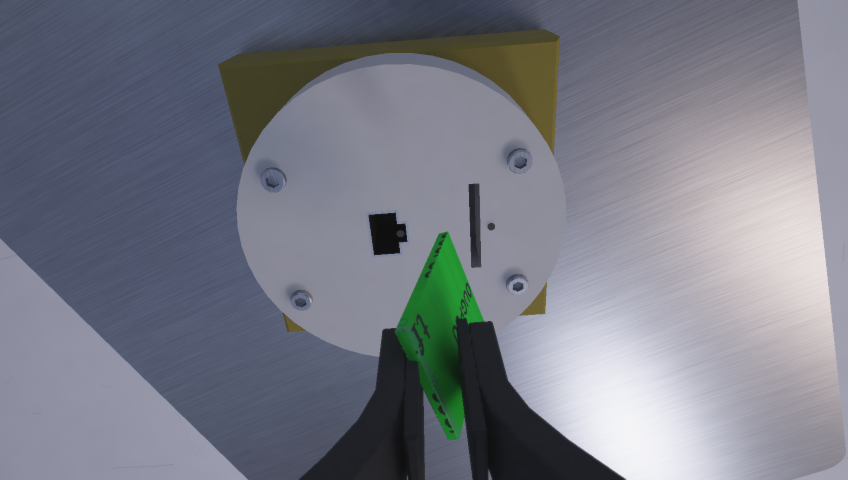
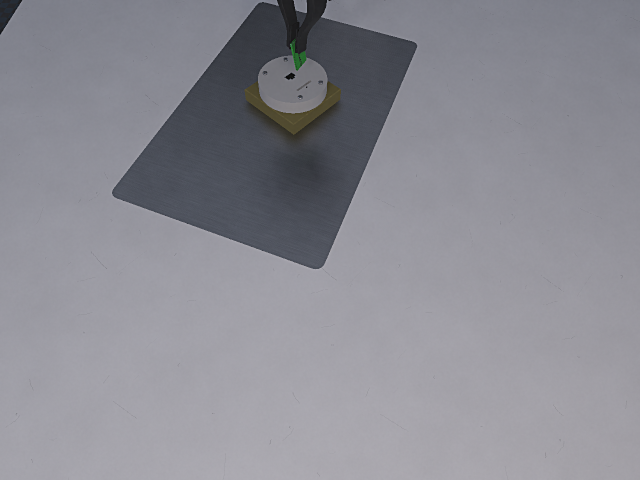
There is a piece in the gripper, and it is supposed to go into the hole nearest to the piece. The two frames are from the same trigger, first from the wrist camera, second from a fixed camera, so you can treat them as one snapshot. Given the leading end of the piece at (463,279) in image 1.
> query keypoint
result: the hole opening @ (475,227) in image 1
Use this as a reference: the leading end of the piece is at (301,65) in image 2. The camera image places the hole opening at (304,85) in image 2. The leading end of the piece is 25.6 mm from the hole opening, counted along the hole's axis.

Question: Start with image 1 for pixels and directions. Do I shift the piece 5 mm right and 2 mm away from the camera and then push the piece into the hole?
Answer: Not yet. Tilt the piece's rear end 15 degrees right, pivoting on its leading end. Turn it 17 degrees clockwise, as seen from its rear end. Then make that move, and guide it straight in.
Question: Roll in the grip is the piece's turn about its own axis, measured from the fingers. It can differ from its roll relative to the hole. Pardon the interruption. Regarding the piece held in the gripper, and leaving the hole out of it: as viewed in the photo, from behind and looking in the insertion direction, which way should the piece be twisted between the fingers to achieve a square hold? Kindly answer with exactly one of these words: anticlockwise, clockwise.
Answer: clockwise
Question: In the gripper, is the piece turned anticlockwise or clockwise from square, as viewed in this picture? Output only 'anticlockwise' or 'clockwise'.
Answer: anticlockwise
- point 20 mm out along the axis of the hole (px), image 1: (485,268)
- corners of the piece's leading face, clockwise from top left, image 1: (439,232), (448,230), (485,322), (476,323)
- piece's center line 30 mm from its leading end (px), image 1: (431,380)
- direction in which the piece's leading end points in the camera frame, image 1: [0.24, -0.49, 0.84]
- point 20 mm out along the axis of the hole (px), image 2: (304,71)
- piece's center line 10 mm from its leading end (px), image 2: (299,57)
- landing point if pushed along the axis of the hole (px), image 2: (301,83)
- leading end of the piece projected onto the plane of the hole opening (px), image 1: (454,225)
